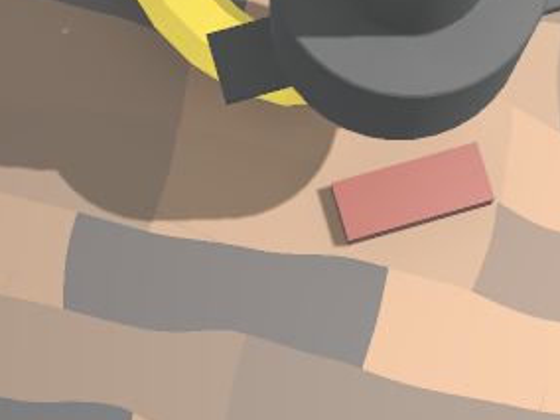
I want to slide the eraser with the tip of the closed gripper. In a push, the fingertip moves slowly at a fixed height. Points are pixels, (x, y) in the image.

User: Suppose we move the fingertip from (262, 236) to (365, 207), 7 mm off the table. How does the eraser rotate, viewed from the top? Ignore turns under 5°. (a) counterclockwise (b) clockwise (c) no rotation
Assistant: c
